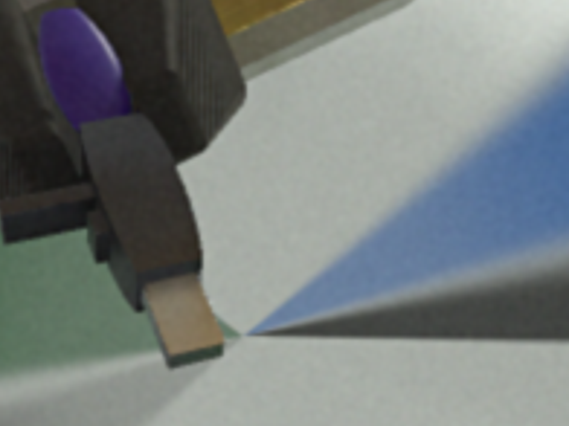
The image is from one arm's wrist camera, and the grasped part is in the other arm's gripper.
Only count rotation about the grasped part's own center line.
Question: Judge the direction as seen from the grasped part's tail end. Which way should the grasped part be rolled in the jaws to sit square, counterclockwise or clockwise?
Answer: clockwise
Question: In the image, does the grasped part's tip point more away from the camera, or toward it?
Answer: toward
